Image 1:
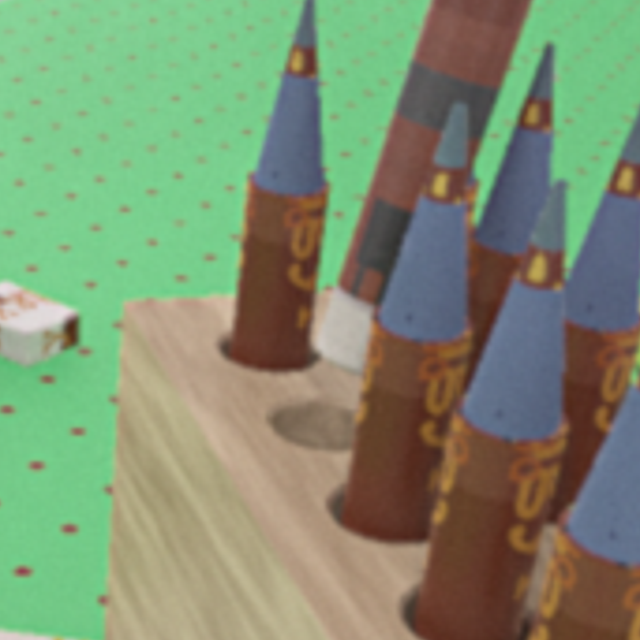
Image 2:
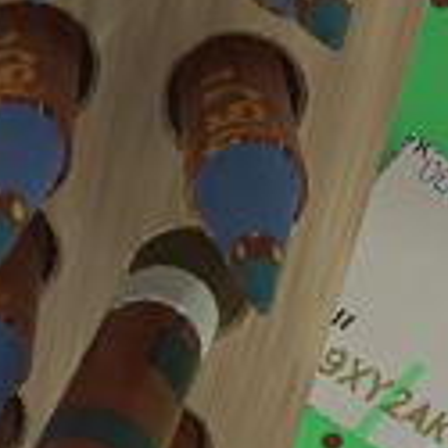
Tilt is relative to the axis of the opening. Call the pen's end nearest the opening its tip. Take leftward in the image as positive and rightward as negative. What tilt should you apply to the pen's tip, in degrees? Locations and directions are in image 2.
12°
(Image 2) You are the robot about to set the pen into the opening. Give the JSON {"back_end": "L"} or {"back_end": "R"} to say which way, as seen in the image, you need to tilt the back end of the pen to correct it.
{"back_end": "R"}
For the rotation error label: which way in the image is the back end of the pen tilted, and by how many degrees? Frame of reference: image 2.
Left, 12°
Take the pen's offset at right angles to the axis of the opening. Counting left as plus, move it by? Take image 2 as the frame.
-2.2 mm
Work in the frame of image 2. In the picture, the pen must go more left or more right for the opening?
More right
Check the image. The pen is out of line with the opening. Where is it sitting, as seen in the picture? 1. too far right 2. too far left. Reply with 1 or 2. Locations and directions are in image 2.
2
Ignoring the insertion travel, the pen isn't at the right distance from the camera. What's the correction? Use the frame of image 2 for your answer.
Move it farther from the camera.
